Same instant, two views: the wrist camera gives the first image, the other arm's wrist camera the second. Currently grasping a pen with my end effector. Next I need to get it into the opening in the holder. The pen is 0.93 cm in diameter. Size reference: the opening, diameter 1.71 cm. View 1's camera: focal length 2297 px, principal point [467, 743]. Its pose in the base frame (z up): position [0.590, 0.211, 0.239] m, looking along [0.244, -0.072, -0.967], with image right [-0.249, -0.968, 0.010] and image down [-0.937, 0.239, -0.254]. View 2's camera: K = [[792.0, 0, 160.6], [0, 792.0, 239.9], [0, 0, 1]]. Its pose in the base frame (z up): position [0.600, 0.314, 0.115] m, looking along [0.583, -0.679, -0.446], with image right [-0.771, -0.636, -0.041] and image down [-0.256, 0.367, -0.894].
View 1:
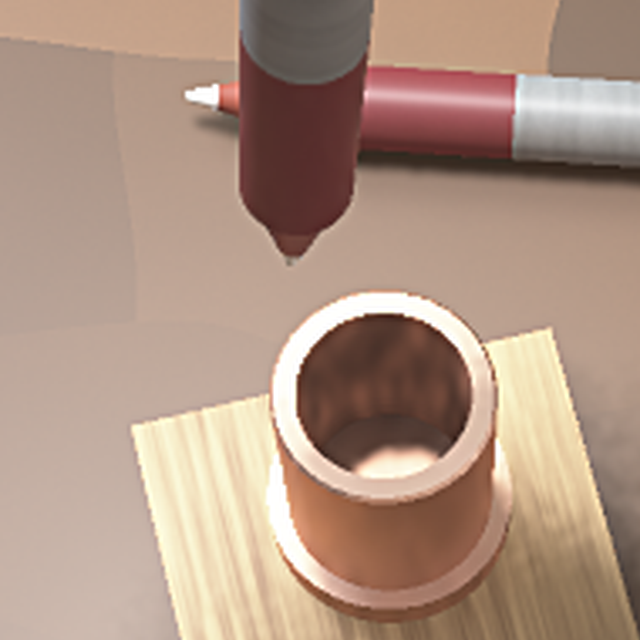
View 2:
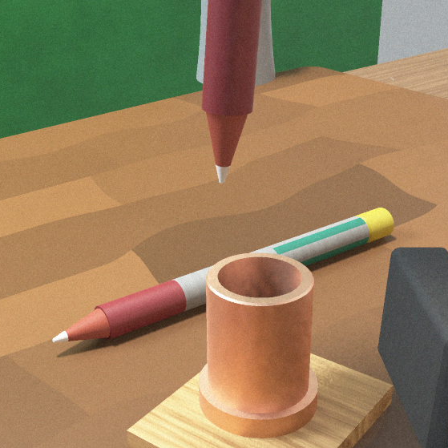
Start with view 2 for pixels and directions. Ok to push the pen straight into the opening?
No. Swing the pen's back end 4° left and 3° to the near side, pivoting on its bottom. Shift the pen 7 mm right. Then guide it straight in.
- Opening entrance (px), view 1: [383, 394]
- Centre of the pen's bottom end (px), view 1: [291, 261]
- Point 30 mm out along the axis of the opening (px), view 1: [374, 248]
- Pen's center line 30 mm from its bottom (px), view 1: [302, 79]
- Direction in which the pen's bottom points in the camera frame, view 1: [-0.10, 0.24, 0.96]
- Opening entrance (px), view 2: [259, 276]
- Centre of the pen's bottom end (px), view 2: [221, 182]
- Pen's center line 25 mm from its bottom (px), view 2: [231, 48]
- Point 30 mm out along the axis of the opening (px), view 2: [262, 135]
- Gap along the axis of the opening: 22 mm
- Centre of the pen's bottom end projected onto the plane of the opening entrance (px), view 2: [222, 282]
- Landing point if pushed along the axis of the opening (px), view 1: [306, 365]

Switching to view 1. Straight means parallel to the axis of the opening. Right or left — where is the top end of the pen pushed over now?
It is pushed over to the right.

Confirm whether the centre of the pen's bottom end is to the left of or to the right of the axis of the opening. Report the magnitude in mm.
Left, 7 mm

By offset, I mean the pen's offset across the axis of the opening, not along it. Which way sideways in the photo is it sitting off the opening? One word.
left
